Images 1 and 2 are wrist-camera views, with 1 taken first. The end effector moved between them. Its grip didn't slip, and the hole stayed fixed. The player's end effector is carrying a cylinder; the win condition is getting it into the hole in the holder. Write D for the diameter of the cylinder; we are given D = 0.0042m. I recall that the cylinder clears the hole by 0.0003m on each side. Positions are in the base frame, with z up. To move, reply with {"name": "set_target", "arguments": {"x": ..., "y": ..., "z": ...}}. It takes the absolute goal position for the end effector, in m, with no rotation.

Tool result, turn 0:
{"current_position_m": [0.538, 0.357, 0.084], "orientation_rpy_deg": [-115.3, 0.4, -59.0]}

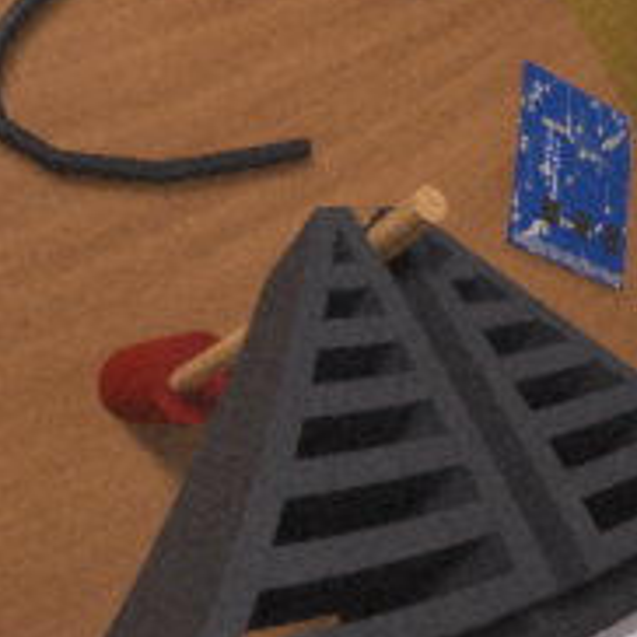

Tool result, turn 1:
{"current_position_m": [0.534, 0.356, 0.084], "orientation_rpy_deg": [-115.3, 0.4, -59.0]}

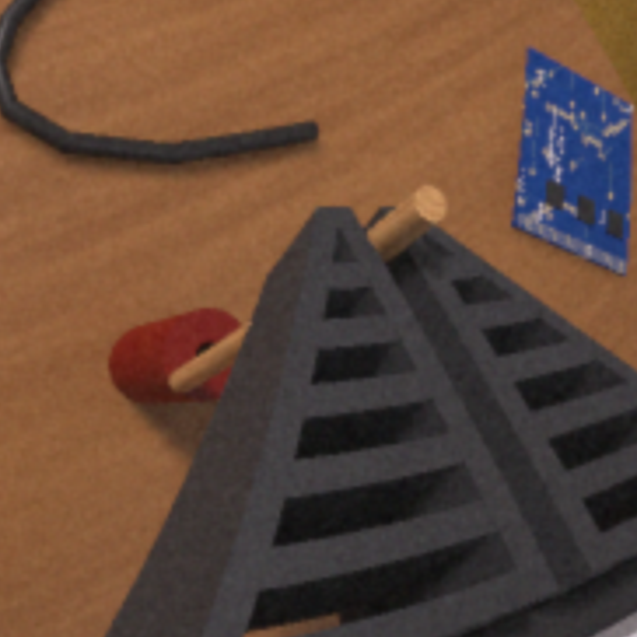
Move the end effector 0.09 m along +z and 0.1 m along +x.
{"name": "set_target", "arguments": {"x": 0.634, "y": 0.356, "z": 0.174}}
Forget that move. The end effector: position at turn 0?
[0.538, 0.357, 0.084]
